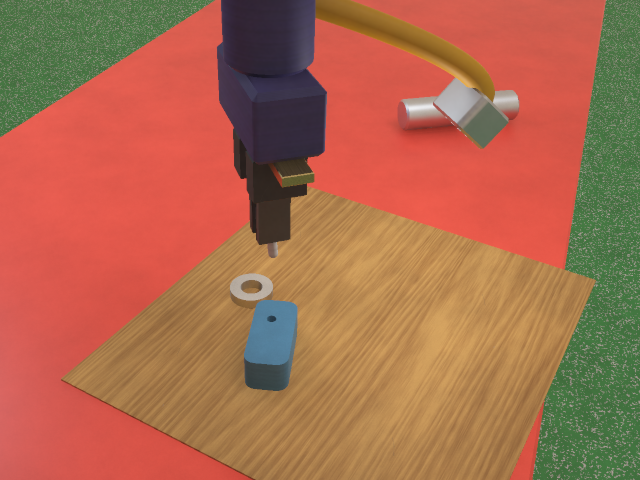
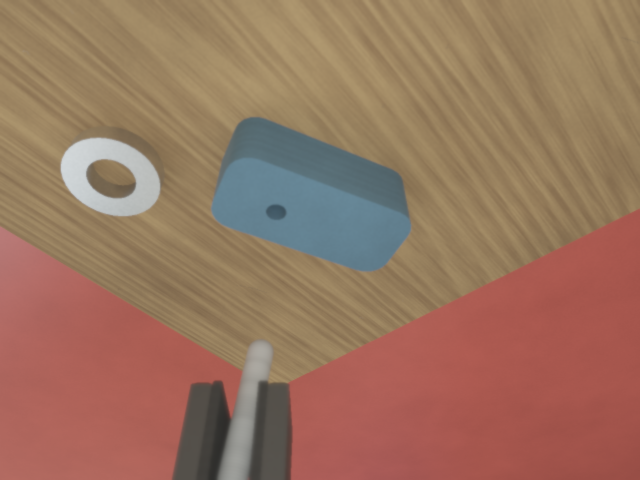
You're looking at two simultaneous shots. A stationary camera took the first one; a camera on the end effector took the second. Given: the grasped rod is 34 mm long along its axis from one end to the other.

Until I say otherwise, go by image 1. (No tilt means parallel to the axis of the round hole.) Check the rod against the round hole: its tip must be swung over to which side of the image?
Left
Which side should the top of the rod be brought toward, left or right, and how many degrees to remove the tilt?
Right, 5°
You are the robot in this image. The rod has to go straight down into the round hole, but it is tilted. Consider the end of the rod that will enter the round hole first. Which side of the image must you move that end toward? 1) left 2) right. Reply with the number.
1
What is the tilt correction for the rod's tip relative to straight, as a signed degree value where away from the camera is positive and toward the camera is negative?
+5°
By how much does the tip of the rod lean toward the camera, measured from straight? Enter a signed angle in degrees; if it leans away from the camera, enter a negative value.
5°
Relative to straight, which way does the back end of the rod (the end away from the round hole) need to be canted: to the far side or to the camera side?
Camera side
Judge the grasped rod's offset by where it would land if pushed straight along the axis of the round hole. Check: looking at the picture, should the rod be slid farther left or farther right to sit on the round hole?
Farther left
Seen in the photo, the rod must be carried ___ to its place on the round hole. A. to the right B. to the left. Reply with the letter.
B
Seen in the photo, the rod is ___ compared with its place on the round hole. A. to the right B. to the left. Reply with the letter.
A
